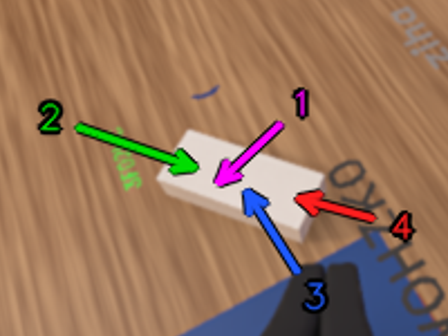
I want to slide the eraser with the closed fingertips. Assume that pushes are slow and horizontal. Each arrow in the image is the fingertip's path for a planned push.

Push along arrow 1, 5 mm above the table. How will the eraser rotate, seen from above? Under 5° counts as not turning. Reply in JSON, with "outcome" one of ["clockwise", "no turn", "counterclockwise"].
{"outcome": "counterclockwise"}
